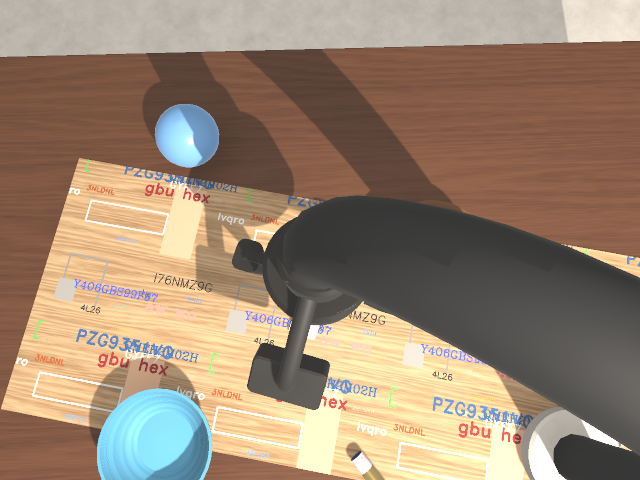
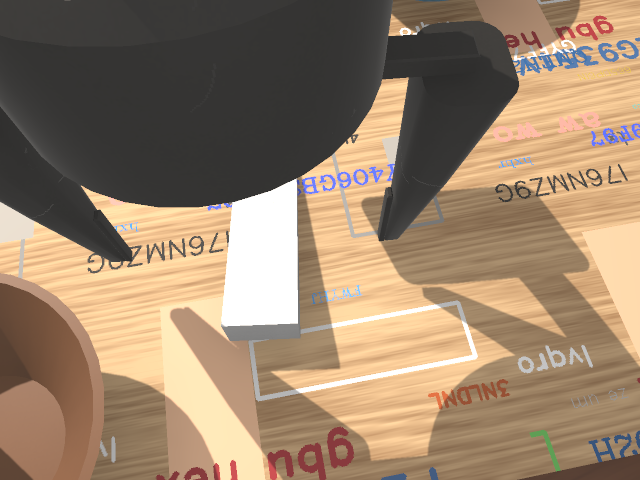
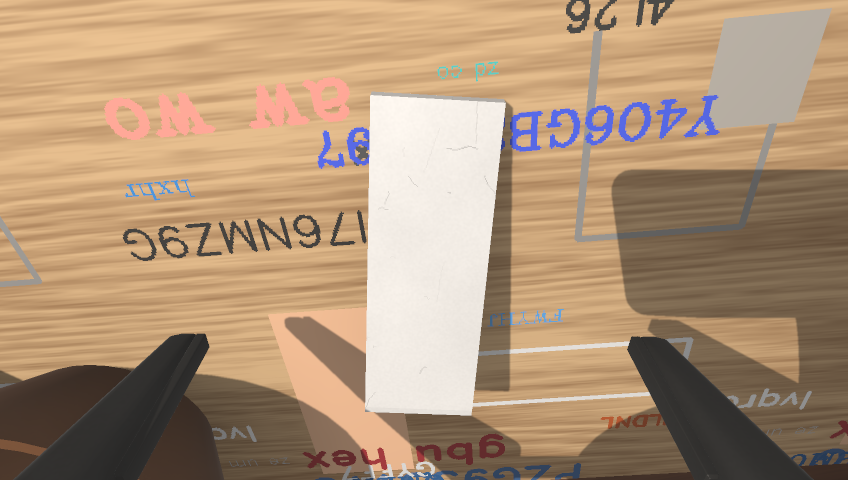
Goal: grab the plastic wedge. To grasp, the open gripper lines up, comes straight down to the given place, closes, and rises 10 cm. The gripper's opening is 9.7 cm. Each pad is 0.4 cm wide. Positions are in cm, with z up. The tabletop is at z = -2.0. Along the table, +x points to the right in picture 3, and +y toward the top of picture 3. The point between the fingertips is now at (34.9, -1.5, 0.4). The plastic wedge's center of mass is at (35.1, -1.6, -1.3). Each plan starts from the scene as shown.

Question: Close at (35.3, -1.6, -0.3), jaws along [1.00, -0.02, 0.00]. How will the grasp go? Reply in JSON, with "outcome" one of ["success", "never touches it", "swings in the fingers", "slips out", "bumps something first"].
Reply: {"outcome": "never touches it"}

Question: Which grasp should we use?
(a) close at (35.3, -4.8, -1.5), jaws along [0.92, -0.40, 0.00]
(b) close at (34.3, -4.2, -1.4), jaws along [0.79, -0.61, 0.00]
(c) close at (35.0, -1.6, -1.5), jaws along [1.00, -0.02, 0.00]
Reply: (c)

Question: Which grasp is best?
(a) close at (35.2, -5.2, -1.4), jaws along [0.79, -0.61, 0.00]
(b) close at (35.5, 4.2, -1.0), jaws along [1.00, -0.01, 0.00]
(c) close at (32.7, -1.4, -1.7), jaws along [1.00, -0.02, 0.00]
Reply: (c)

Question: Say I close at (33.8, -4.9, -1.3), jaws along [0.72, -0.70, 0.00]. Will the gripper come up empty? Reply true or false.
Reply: true

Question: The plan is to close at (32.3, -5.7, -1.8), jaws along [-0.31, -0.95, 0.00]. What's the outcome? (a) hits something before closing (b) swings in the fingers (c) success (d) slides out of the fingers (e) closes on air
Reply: a

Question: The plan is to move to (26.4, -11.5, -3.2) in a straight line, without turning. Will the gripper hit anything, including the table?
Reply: Yes

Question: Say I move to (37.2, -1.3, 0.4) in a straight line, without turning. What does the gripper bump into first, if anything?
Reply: Nothing

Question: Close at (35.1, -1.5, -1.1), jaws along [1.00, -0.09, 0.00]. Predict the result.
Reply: It's held firmly, and lifts cleanly.

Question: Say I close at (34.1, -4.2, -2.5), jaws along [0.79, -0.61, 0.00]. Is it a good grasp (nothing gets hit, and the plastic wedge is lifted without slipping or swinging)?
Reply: No.
